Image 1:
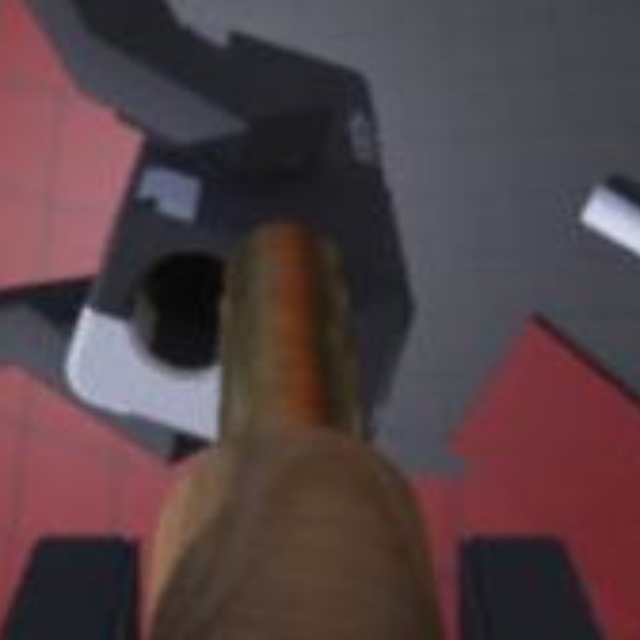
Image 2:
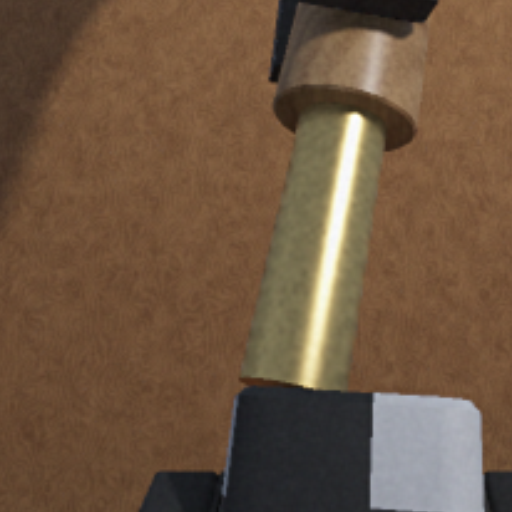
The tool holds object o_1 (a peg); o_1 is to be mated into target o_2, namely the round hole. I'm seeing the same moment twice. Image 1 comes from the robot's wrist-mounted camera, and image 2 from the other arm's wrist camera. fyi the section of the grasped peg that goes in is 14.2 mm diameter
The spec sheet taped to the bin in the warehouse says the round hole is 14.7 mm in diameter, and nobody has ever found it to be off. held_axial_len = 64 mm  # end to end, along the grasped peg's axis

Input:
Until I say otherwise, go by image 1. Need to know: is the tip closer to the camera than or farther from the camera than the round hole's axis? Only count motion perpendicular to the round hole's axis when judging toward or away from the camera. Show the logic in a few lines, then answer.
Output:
Image 1: tip at (284, 278), round hole at (191, 314)
Image 2: tip at (292, 391), round hole at (349, 399)
Let g be the gap along the axis, d the offset away from image 1's camera, and s the offset to the right in image 1
s ≈ 10.6 mm
In image 1 it looks -5.4 mm out along the axis: 0.48 g + 0.88 d - 0.06 s = -5.4
In image 2 it looks 0.4 mm out along the axis: 1.0 g - 0.01 d - 0.06 s = 0.4
Solving: g = 1.0 mm, d = -5.9 mm
Final answer: closer
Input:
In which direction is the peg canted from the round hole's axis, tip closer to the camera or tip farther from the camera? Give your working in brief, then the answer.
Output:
If it were straight, the peg would be seen about 27° from end-on
It's seen about 34° from end-on
Its rear end leans 34 - 27 = 7° farther from the camera, so its tip points closer to the camera
Final answer: closer
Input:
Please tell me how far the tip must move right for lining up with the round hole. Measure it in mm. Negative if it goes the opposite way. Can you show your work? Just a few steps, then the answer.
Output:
Tip at (284, 278), round hole at (191, 314)
Gap along the axis ≈ 1.0 mm
Pushed straight in, it lands at (284, 273)
Its miss has a component of 88.4 px right
Scale that way ≈ 8.33 px/mm
Offset = 88.4 / 8.33 = 10.6 mm
Final answer: -10.6
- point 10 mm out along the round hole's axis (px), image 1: (183, 362)
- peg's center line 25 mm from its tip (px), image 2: (329, 197)
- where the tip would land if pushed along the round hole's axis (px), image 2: (291, 400)
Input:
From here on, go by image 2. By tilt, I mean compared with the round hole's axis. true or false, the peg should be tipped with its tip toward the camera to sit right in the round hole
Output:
false
